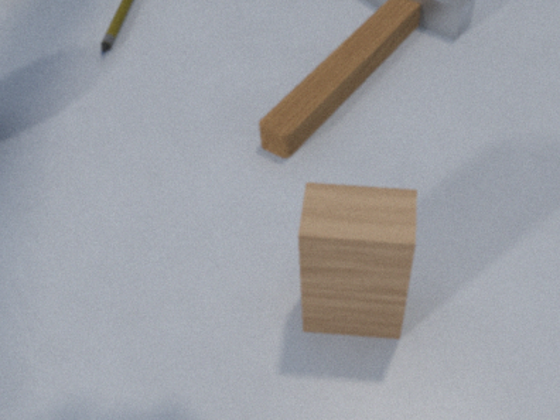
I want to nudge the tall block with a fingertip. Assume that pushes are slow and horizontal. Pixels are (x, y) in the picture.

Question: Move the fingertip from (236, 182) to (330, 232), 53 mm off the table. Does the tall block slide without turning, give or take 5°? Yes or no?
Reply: Yes
